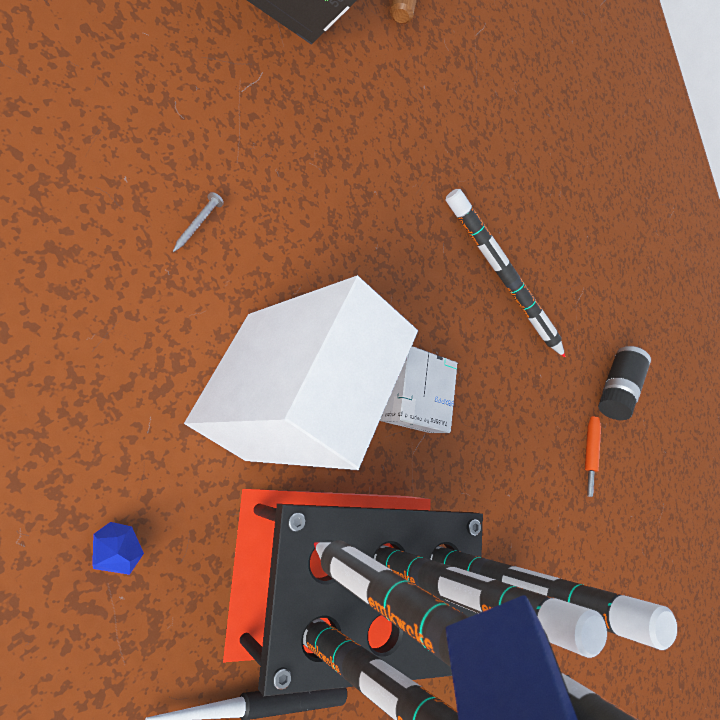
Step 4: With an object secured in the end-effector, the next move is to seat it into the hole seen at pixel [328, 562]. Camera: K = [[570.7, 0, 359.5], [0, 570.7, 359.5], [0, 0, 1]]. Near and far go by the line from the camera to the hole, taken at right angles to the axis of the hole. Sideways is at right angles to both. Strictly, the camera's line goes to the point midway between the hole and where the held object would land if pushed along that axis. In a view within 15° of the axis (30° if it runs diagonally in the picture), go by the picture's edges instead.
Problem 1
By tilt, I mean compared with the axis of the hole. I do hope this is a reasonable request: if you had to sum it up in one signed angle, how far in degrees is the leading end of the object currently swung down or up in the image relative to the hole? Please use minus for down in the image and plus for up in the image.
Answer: +6°
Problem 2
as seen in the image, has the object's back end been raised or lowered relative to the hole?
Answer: it's been lowered.
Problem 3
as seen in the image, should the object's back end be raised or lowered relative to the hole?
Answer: it should be raised.
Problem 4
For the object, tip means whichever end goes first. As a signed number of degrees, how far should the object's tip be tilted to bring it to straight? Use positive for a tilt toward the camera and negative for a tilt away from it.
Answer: -6°
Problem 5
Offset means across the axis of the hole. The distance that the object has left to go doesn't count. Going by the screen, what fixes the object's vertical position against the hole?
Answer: Bring it lower
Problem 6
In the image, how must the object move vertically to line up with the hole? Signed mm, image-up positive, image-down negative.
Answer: -3.8 mm
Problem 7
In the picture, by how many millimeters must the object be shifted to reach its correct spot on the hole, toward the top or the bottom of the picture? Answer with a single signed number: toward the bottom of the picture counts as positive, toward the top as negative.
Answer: +3.8 mm
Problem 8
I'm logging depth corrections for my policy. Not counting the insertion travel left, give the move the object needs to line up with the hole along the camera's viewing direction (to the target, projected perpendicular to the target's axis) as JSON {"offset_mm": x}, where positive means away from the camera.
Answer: {"offset_mm": 17.0}
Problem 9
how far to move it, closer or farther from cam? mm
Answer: farther, 17.0 mm
